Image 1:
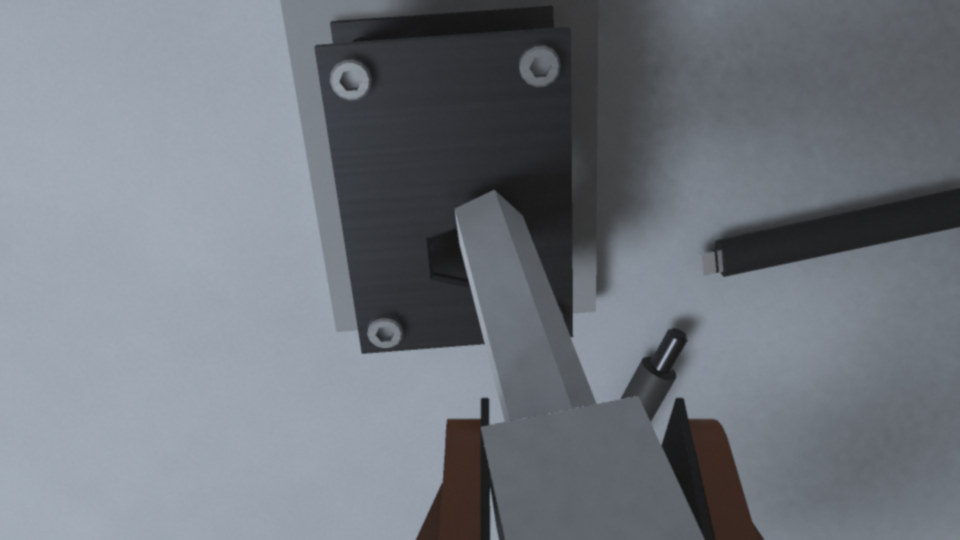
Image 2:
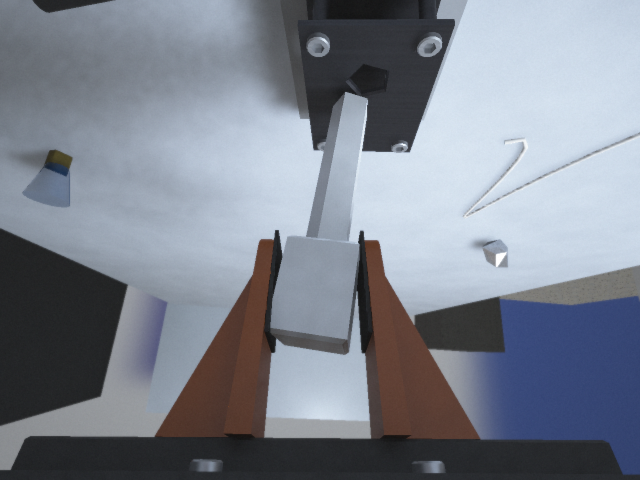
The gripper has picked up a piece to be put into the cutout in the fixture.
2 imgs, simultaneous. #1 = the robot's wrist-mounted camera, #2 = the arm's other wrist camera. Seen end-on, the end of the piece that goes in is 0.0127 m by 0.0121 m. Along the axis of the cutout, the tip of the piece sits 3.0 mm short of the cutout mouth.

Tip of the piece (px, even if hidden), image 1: (486, 220)
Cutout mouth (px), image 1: (460, 256)
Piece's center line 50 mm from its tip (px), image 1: (548, 417)
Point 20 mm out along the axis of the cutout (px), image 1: (464, 309)
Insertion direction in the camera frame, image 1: [-0.05, -0.45, 0.89]
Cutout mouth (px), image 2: (368, 81)
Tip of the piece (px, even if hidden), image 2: (351, 106)
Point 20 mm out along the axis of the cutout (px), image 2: (367, 132)
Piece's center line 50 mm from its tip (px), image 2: (330, 229)
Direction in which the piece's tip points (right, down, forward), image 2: [0.17, -0.89, 0.43]
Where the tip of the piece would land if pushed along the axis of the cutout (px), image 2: (352, 99)
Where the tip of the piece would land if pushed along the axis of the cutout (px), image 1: (485, 214)
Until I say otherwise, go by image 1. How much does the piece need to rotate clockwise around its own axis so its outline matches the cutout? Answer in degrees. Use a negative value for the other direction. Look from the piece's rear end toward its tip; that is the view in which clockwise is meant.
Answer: 3.5
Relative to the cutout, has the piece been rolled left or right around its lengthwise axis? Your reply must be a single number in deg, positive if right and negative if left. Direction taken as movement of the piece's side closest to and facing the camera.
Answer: -3.5
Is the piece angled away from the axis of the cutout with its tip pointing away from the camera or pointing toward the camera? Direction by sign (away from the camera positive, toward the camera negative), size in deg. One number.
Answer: -7.9
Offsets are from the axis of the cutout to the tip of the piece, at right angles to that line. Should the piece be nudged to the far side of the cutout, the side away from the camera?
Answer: Yes
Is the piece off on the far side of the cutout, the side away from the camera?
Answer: No
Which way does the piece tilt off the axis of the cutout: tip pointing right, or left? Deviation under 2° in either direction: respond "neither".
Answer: Left
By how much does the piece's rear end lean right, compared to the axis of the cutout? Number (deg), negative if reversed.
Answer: 5.5
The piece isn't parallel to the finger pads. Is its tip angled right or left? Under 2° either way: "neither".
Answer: Left
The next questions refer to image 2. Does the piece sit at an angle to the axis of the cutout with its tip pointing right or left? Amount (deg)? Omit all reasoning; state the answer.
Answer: Right, 5.4°
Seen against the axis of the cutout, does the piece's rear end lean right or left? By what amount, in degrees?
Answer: Left, 5.4°
